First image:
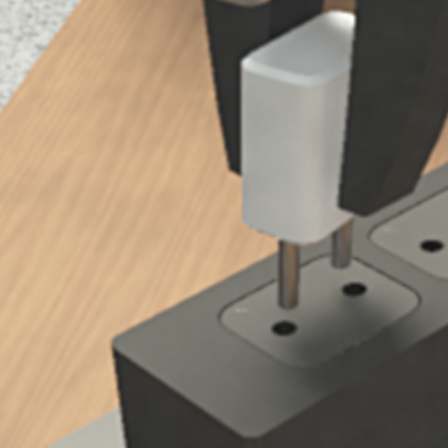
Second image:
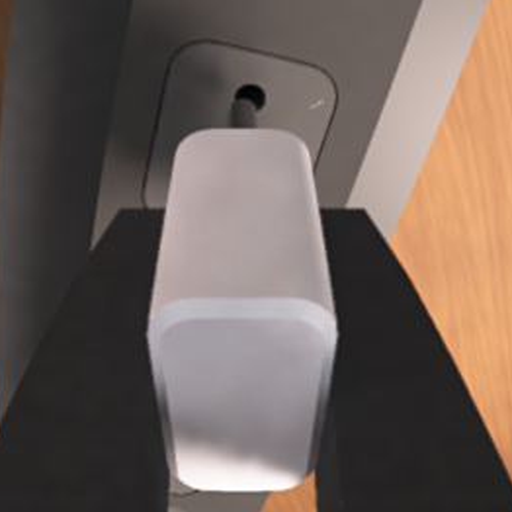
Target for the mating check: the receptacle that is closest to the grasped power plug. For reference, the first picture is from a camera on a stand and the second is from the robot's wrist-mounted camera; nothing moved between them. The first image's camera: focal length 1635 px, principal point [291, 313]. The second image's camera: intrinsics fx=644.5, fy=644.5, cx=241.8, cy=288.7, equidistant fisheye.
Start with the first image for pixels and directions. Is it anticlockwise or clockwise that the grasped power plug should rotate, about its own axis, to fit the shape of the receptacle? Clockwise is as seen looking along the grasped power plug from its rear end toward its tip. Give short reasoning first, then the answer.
Across its tip, its midline runs from [305, 281] to [323, 288]
Matched to the receptacle, that would run from [307, 280] to [321, 289]
So it's rolled about 14° anticlockwise
=> clockwise
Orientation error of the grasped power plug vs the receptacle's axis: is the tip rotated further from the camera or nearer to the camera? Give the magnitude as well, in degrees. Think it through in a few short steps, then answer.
If it were straight, the grasped power plug would be seen about 56° from end-on
It's seen about 59° from end-on
Its rear end leans 59 - 56 = 3° further from the camera, so its tip points nearer to the camera
=> nearer, 3 deg
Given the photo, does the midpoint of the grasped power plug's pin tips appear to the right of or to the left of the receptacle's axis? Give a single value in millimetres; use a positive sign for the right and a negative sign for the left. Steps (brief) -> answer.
Tip at [314, 284], receptacle at [319, 308]
Gap along the axis ≈ 5.4 mm
Pushed straight in, it lands at [315, 307]
Its miss has a component of 4.0 px to the left
Scale that way ≈ 5.02 px/mm
Offset = 4.0 / 5.02 = 0.8 mm
=> -0.8
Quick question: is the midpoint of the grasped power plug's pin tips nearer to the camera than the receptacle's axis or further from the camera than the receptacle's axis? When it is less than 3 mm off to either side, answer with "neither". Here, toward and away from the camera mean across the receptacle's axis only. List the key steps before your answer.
The first image: tip at [314, 284], receptacle at [319, 308]
The second image: tip at [242, 162], receptacle at [236, 149]
Let g be the gap along the axis, d the offset away from the first image's camera, and s the offset to the right in the first image
s ≈ -0.8 mm
In the first image it looks 4.7 mm out along the axis: 0.82 g + 0.57 d = 4.7
In the second image it looks 0.9 mm across the axis (right is positive): 0.54 d - 0.84 s = 0.9
Solving: g = 5.4 mm, d = 0.4 mm
=> neither
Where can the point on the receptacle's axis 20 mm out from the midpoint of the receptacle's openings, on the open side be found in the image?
[315, 222]
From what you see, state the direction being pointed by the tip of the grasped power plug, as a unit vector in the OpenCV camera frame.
[-0.02, 0.85, 0.53]
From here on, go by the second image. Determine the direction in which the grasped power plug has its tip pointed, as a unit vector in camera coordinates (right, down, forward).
[0.00, -0.67, 0.74]
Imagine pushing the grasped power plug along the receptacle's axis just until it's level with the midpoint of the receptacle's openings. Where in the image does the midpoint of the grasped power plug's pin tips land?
[241, 148]
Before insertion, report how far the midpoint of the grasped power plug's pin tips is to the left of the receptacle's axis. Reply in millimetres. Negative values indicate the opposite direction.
-0.9
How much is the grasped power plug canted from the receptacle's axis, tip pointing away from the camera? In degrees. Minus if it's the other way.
-5
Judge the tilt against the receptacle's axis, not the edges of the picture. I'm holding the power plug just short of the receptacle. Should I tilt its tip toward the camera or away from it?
Away from the camera.
